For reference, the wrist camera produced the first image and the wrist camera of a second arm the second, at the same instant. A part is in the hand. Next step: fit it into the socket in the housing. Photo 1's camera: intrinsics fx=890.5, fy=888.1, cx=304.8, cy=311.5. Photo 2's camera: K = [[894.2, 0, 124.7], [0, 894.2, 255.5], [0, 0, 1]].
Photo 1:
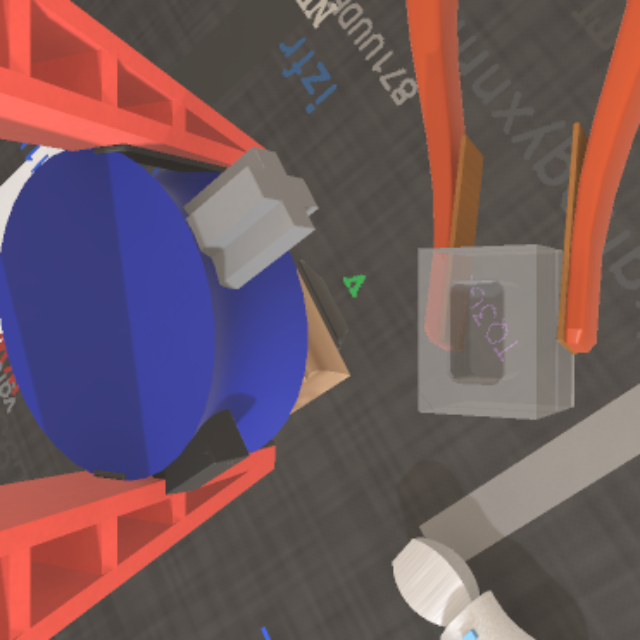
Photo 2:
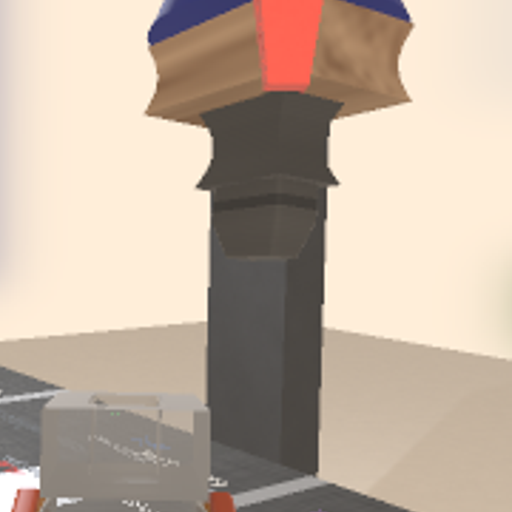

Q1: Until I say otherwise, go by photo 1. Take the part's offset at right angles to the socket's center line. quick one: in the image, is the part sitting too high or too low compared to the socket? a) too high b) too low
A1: a

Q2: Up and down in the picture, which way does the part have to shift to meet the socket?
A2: Down

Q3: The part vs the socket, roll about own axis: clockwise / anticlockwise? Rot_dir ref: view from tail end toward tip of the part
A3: anticlockwise

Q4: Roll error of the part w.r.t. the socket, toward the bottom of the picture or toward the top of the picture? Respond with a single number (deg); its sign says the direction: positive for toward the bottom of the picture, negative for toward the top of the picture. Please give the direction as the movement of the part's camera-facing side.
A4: -31

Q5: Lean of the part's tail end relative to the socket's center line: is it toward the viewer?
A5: no

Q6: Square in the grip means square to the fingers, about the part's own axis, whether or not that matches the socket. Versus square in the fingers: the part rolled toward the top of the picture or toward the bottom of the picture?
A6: up

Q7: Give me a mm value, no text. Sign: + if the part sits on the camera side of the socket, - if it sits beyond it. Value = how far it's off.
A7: -17

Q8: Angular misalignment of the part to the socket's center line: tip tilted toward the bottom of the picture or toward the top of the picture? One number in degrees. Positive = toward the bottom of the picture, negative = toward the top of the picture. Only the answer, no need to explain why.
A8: 0
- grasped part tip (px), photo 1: (324, 310)
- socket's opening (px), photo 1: (475, 331)
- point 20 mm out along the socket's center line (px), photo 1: (424, 333)
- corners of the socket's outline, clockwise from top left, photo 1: (449, 281), (501, 280), (501, 382), (449, 380)
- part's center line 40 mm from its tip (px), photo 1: (134, 310)
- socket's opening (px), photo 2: (126, 399)
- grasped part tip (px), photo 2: (260, 258)
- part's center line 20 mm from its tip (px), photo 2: (268, 106)
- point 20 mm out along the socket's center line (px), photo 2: (130, 248)
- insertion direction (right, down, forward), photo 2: [-0.02, 1.00, -0.08]
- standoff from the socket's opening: 19 mm
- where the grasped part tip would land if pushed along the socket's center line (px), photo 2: (258, 405)
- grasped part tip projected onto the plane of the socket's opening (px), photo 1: (379, 310)
